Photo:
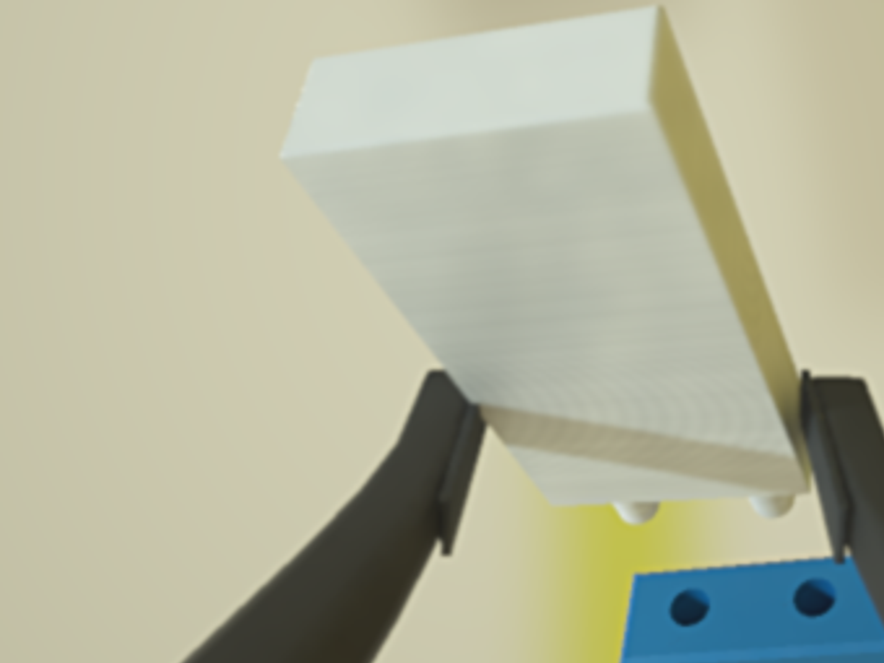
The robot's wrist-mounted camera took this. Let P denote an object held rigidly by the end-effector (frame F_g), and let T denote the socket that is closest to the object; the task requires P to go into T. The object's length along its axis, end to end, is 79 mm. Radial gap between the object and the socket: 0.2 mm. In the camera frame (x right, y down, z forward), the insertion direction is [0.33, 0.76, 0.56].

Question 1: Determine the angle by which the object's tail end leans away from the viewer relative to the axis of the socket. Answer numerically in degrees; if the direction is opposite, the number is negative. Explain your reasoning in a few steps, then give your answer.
If it were straight, the object would be seen about 41° from end-on
It's seen about 28° from end-on
Its tail end leans 41 - 28 = 13° toward the viewer, so its tip points away from the viewer
Final answer: -13

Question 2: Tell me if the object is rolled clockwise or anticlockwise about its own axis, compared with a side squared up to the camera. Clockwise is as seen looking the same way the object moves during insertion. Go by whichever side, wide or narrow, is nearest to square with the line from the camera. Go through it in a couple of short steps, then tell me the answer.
Across its tip, its midline runs from [621, 506] to [795, 498]
Square to the camera, that would run from [628, 549] to [783, 457]
So it's rolled about 30° clockwise
Final answer: clockwise

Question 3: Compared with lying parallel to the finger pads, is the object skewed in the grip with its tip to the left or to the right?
right

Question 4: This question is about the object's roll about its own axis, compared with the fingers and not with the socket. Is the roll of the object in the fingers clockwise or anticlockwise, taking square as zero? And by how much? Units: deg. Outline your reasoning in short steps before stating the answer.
Across its tip, its midline runs from [621, 506] to [795, 498]
Square in the fingers, that would run from [620, 512] to [795, 493]
So it's rolled about 4° clockwise
Final answer: clockwise, 4 degrees

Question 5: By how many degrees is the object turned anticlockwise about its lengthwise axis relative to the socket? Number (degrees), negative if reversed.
-1

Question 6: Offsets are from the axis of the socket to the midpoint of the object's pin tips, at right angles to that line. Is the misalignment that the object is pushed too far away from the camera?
Yes

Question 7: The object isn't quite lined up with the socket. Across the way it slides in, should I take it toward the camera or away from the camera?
toward
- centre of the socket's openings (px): [751, 602]
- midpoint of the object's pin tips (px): [706, 502]
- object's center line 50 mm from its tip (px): [583, 283]
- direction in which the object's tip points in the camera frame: [0.27, 0.62, 0.74]

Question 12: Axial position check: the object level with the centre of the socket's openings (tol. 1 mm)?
no
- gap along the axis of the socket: 19.2 mm
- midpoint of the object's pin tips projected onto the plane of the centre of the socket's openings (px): [749, 589]
